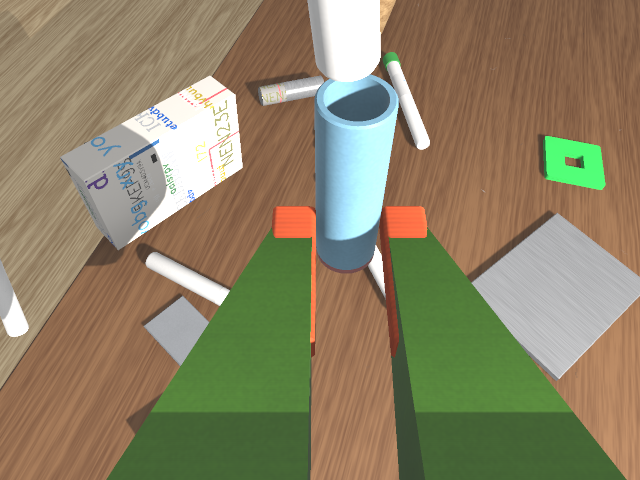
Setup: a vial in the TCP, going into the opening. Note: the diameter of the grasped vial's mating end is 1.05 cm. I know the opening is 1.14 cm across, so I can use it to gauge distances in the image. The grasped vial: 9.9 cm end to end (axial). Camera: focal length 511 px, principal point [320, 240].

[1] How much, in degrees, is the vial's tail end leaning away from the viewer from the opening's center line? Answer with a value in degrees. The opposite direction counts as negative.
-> -2
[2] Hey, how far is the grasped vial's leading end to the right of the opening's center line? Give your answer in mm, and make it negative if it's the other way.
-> -2
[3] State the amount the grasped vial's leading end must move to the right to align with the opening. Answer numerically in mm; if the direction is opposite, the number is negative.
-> 2
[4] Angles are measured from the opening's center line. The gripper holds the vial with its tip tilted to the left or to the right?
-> The tip is tilted to the right.
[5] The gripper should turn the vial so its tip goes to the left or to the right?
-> So the tip goes to the left.
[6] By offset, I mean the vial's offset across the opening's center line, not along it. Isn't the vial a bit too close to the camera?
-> No
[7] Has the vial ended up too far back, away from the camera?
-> Yes
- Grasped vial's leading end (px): [348, 62]
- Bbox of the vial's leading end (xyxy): [319, 44, 377, 82]
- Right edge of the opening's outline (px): [390, 99]
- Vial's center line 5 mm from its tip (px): [346, 35]
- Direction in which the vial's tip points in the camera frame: [0.10, 0.54, 0.83]
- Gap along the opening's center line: 6 mm
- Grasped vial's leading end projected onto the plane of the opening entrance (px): [346, 92]
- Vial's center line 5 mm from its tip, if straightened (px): [349, 35]
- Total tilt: 6°
